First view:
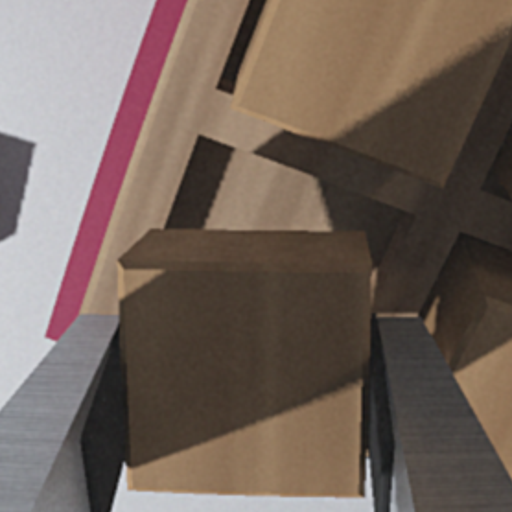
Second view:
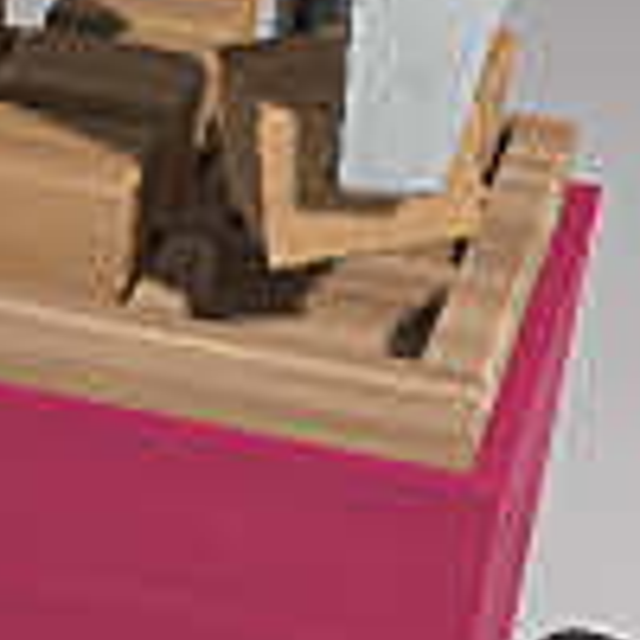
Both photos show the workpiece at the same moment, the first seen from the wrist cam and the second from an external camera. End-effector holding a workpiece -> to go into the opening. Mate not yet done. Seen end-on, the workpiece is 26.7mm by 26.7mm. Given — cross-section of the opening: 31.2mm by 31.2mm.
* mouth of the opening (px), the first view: (267, 274)
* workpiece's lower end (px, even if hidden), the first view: (257, 332)
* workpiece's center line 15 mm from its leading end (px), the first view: (247, 368)
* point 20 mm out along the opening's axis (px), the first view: (261, 346)
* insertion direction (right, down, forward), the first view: [0.01, -0.35, 0.94]
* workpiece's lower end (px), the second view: (351, 216)
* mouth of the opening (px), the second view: (316, 298)
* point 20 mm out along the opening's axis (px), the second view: (341, 153)
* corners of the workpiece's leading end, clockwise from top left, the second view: (234, 195), (425, 165), (473, 238), (274, 268)
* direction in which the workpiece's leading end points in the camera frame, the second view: [0.16, 0.89, 0.44]
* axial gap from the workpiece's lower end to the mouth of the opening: 11.9 mm
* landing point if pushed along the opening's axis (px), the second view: (336, 302)
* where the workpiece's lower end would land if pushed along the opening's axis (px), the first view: (261, 290)
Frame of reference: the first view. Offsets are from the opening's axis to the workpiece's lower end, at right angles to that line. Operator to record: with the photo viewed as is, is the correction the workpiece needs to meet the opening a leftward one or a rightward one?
Rightward
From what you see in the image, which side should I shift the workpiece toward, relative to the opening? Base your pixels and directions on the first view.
The right
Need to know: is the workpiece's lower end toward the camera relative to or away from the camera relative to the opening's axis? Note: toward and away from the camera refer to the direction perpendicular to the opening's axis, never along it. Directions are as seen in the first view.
away
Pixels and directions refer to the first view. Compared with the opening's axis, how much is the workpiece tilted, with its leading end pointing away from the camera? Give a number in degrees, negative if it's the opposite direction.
13
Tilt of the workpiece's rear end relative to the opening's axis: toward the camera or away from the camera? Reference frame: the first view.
toward
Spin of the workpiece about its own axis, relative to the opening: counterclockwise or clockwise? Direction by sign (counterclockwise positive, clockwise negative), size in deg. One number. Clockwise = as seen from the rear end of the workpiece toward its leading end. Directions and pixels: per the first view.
21
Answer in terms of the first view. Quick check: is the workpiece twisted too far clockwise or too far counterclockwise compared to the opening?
counterclockwise
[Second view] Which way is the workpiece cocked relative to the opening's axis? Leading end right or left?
right
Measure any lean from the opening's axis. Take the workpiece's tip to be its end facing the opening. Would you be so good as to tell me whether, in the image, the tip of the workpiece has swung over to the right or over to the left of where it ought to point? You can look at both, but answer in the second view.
It has swung 12° over to the right.
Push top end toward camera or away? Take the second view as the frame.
away
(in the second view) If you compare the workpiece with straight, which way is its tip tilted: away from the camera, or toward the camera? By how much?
Away from the camera, 5 degrees
